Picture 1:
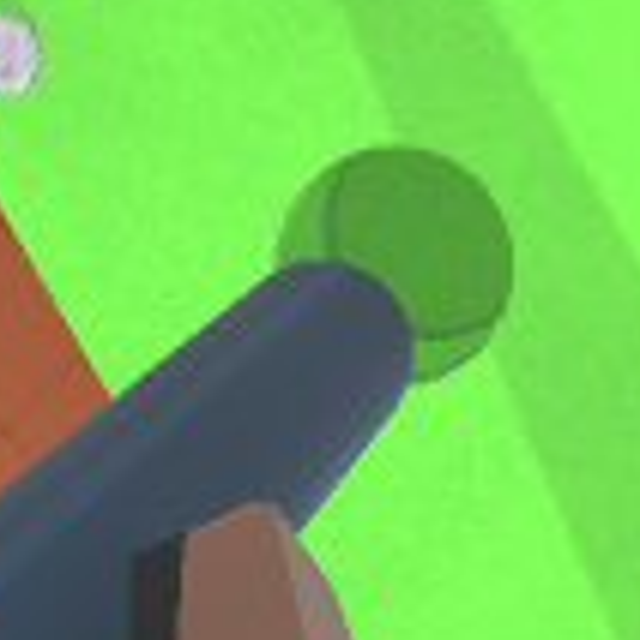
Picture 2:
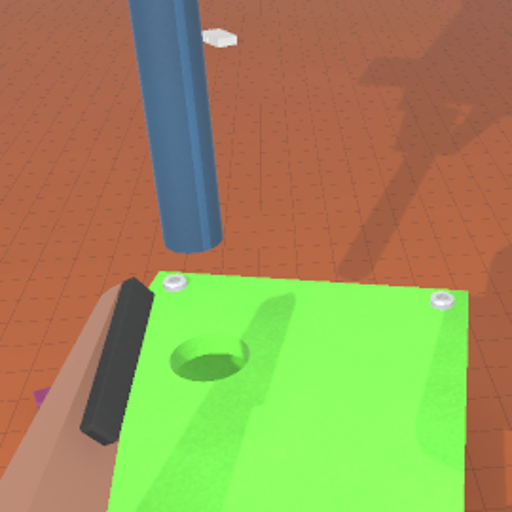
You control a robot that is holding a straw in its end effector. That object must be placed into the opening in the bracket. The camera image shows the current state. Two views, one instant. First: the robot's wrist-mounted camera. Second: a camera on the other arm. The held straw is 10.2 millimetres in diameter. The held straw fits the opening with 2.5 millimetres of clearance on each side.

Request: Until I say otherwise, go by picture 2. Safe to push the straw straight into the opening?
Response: Yes. It's lined up and straight, so guide it straight in.
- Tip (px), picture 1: [321, 353]
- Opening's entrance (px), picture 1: [392, 268]
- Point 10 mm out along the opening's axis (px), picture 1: [365, 294]
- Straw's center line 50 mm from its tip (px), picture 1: [76, 601]
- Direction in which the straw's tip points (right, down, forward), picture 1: [0.26, -0.37, 0.89]
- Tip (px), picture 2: [193, 239]
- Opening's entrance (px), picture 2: [209, 356]
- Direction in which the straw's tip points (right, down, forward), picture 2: [0.01, 0.86, 0.51]
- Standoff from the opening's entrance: 25.7 mm
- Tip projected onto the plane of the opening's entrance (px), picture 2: [208, 358]
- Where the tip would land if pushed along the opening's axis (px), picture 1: [396, 277]
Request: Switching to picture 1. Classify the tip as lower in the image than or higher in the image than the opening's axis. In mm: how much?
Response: Lower, 0.6 mm
